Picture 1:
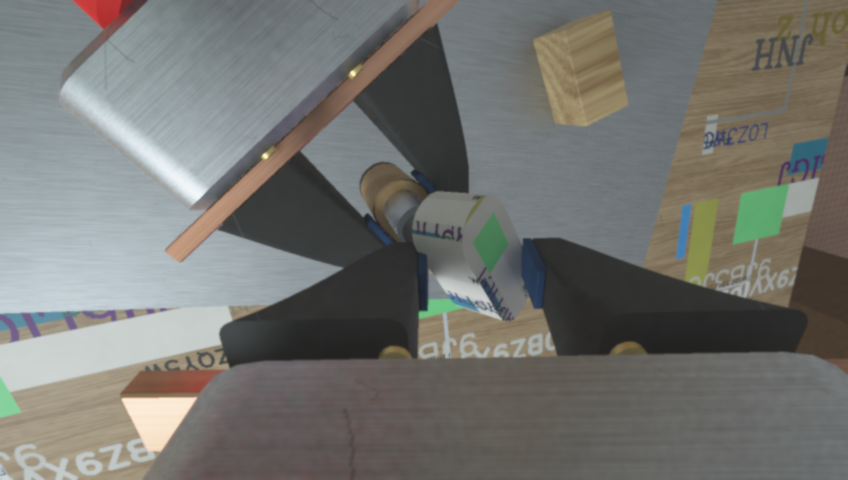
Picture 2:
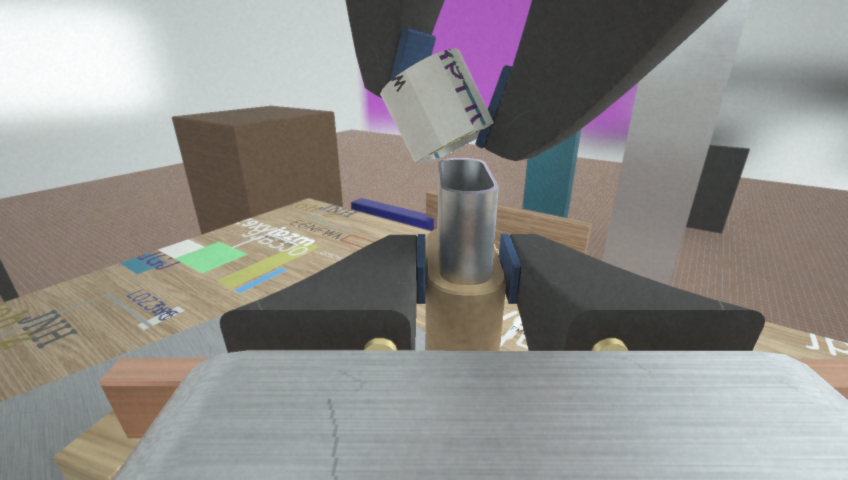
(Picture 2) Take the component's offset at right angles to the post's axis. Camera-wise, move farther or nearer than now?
Farther
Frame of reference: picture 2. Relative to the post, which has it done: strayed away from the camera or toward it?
toward
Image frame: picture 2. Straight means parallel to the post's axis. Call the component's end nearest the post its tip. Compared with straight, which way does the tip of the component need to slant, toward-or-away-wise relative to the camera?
Away from the camera
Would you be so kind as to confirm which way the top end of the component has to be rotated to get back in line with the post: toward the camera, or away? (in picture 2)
Toward
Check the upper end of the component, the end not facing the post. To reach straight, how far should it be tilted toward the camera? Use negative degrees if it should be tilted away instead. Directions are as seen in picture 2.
14°
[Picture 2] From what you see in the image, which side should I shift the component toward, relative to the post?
The right
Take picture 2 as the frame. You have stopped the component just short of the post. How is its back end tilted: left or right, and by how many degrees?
Left, 28°
